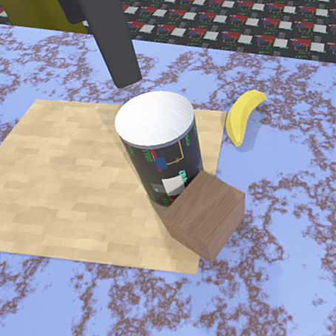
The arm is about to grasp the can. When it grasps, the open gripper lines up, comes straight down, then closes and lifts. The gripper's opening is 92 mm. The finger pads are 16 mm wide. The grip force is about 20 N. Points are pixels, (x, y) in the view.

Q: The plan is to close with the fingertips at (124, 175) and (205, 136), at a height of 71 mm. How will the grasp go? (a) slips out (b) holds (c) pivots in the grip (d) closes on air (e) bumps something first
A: b
